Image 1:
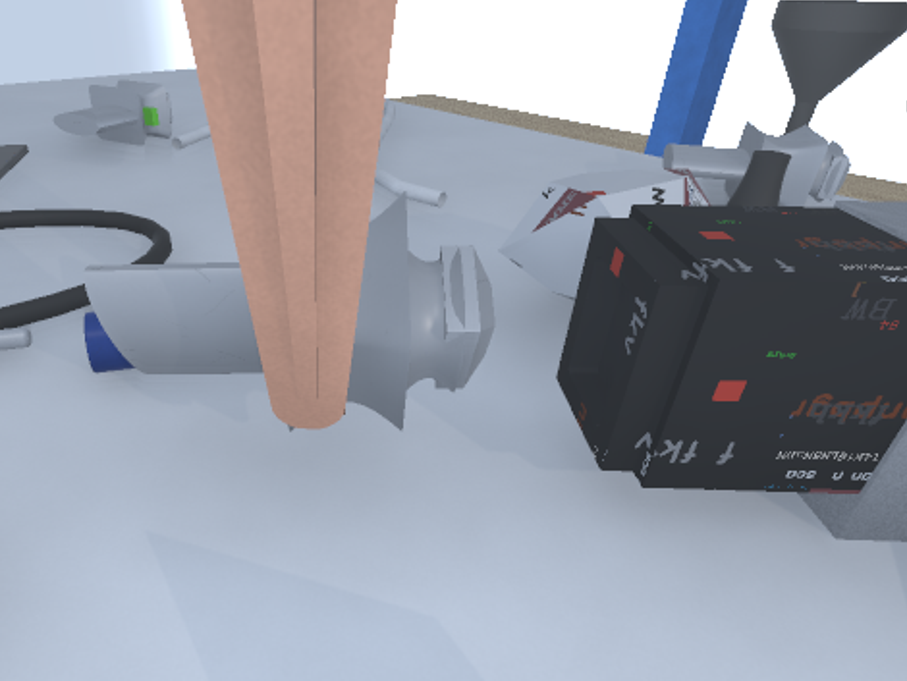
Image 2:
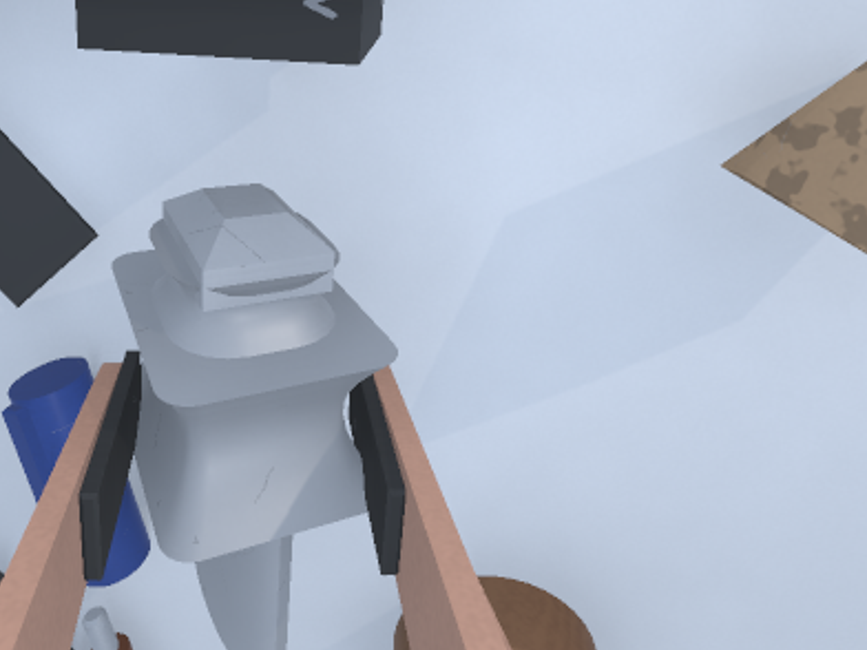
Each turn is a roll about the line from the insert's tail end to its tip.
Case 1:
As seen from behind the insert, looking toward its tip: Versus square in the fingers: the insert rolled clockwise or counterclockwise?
Clockwise
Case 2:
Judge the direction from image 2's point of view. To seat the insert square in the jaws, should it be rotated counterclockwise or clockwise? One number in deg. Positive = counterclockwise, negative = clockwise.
-18.8
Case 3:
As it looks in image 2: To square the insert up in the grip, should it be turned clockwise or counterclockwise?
Clockwise
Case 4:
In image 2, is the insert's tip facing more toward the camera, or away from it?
Toward
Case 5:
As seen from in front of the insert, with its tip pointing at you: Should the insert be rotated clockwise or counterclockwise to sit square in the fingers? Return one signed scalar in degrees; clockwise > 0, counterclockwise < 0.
18.8
